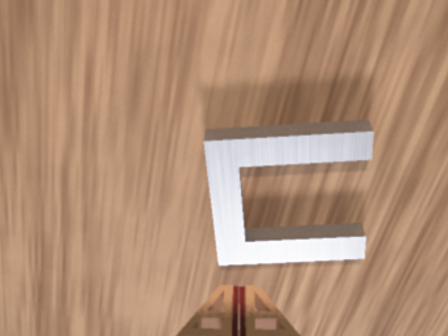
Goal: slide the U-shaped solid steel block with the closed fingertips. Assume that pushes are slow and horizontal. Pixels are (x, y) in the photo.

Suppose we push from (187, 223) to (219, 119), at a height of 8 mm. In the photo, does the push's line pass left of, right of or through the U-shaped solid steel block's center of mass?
Left of it

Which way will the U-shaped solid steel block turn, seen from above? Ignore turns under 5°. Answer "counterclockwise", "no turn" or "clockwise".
clockwise
